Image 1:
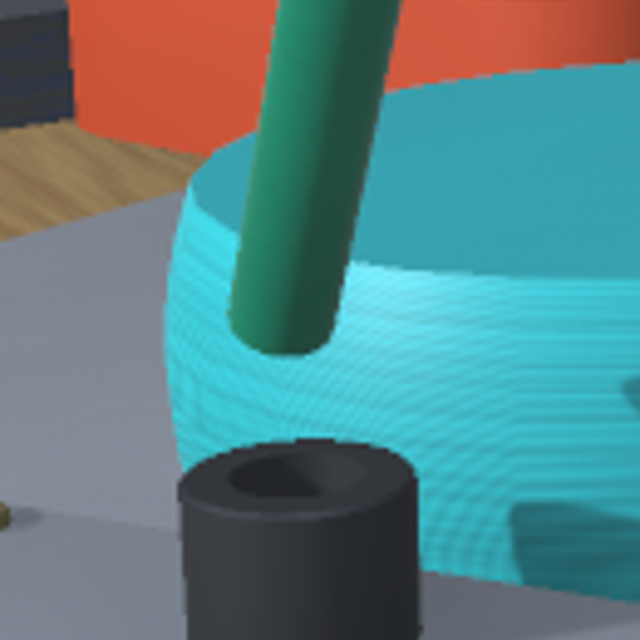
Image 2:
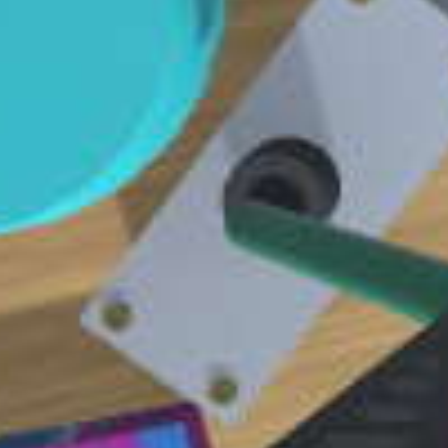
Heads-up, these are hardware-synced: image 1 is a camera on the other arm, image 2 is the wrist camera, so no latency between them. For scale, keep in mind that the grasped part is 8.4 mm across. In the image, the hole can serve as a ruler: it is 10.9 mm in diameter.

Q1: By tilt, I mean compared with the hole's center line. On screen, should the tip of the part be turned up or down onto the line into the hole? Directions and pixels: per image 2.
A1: up

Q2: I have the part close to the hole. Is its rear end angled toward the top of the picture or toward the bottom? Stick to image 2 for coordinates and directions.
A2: Top

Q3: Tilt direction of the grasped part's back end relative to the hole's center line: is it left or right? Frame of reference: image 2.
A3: right

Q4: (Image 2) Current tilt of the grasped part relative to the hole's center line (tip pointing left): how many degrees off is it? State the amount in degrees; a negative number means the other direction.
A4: 31
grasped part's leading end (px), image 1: (281, 317)
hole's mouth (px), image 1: (296, 475)
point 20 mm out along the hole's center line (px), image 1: (284, 224)
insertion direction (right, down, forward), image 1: [0.09, 0.91, 0.40]
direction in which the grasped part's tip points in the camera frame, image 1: [-0.05, 0.58, 0.81]
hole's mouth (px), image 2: (274, 204)
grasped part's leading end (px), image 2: (249, 225)
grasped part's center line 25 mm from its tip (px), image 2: (303, 244)
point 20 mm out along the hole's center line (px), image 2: (249, 235)
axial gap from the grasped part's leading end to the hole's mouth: 12.3 mm
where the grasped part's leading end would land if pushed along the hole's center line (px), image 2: (265, 206)
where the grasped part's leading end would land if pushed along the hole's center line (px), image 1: (289, 468)
